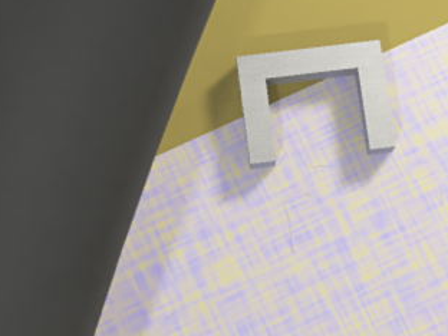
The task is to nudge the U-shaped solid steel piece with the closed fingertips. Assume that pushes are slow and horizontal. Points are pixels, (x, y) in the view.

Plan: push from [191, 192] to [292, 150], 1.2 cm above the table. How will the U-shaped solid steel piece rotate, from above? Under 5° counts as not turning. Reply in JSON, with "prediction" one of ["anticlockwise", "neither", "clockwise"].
{"prediction": "anticlockwise"}

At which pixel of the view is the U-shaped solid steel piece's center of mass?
[313, 92]
